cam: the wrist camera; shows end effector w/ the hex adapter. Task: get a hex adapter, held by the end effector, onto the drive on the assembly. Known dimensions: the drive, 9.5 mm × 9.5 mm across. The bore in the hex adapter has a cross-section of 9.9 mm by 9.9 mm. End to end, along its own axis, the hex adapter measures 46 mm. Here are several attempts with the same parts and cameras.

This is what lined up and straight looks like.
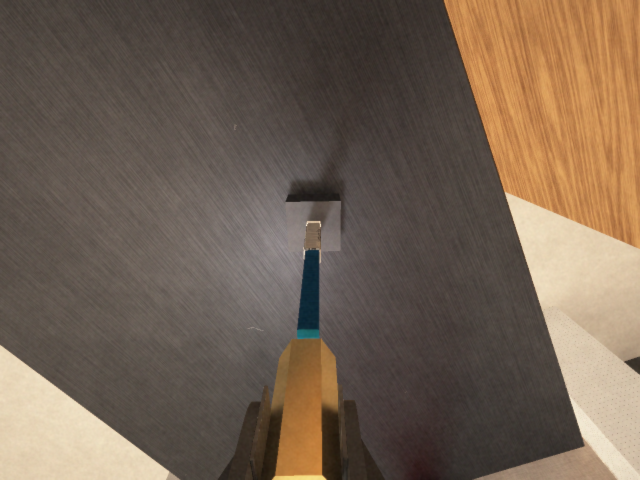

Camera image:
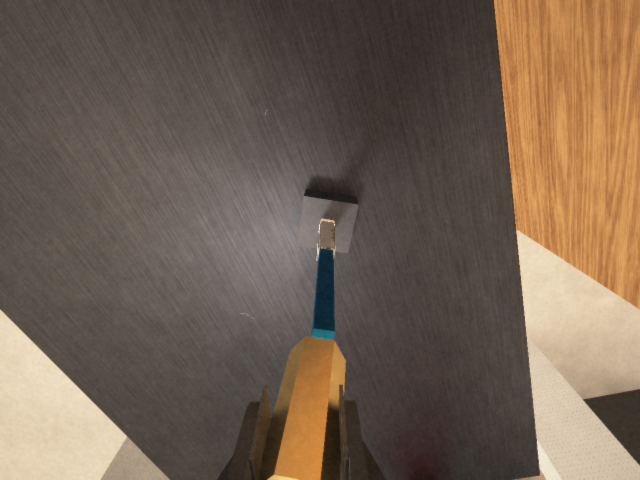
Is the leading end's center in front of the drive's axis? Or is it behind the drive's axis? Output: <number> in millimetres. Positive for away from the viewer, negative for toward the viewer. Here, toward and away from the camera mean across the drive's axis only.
-1

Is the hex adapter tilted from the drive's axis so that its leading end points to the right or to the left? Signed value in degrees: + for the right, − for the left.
5

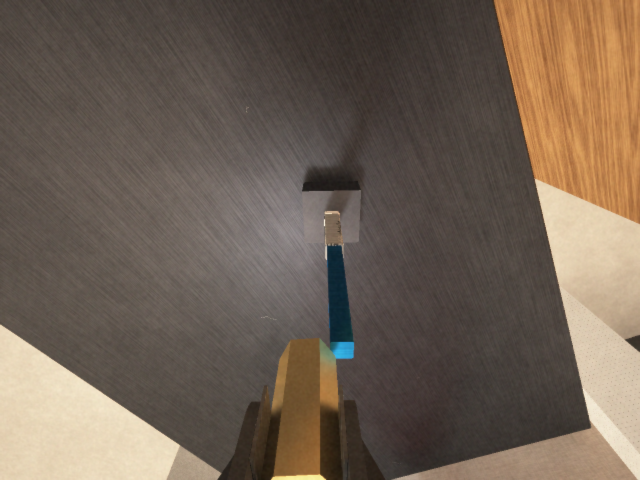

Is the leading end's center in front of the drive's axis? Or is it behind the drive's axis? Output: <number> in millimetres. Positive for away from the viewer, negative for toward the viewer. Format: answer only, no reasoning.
1

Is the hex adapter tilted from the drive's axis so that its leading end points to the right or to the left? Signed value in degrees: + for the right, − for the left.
0

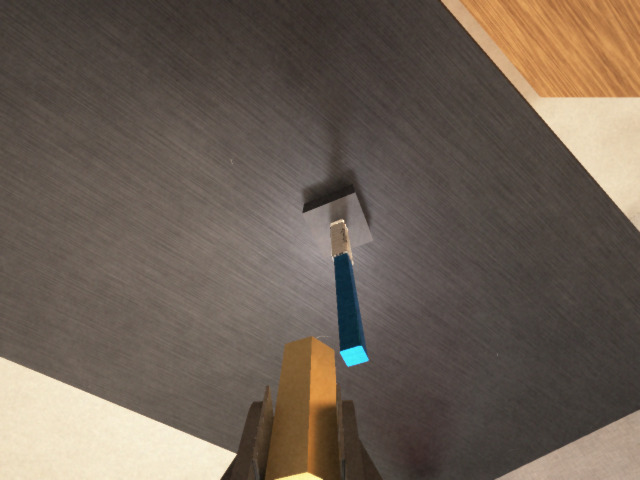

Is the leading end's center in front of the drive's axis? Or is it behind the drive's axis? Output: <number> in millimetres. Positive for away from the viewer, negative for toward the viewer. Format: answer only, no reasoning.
-4

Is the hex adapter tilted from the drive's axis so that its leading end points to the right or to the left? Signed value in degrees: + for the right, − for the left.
-1

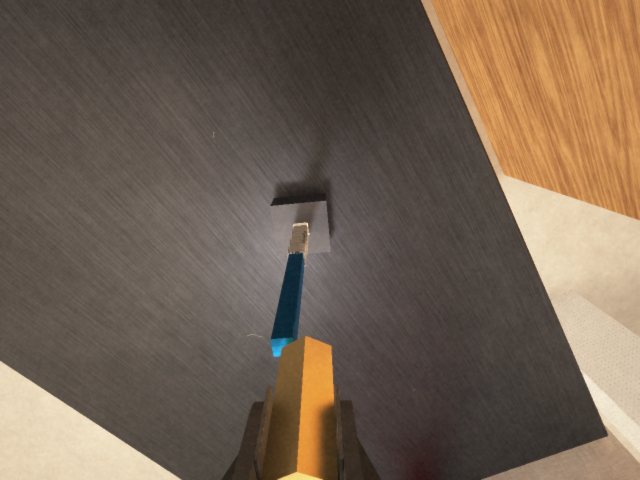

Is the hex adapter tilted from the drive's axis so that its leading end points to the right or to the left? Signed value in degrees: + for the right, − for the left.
0

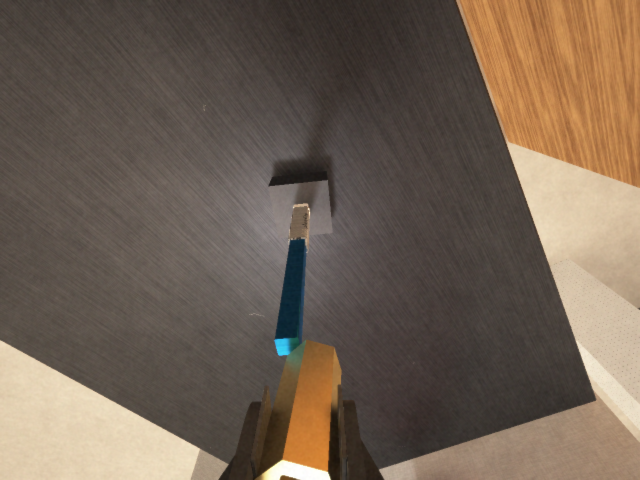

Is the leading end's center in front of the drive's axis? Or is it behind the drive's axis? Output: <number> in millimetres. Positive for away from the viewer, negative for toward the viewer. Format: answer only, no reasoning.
5

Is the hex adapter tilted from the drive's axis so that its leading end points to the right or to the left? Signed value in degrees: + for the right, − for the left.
6

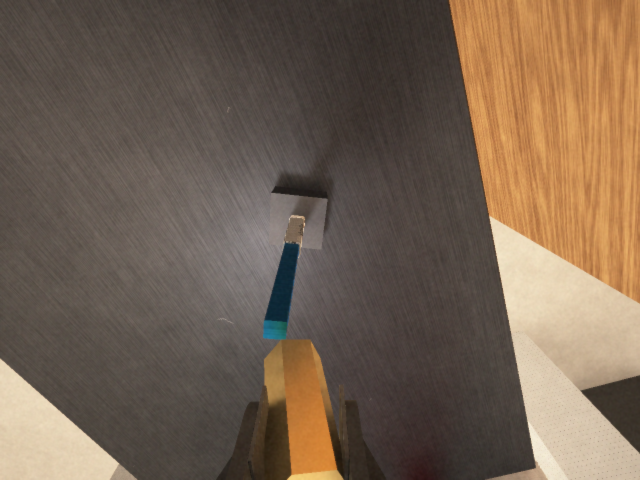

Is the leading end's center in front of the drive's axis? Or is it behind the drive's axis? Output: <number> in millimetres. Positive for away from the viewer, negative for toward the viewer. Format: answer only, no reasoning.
6

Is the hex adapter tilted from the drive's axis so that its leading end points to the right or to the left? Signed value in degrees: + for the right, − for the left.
-10

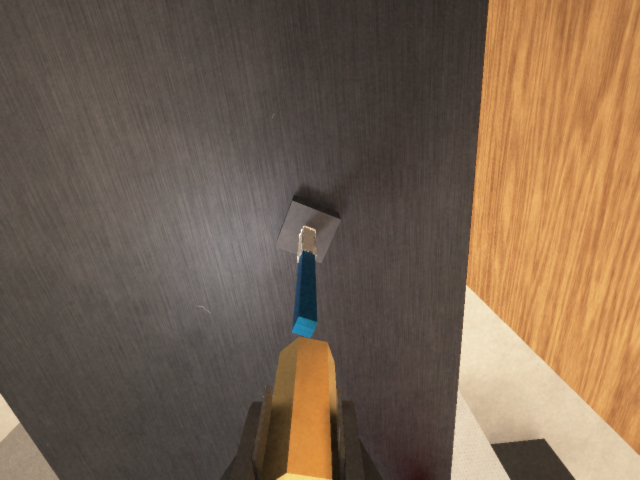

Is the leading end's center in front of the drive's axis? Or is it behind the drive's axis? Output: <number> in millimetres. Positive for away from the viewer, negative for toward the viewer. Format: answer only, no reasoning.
-1

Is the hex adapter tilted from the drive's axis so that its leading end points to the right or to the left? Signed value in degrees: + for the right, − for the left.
2
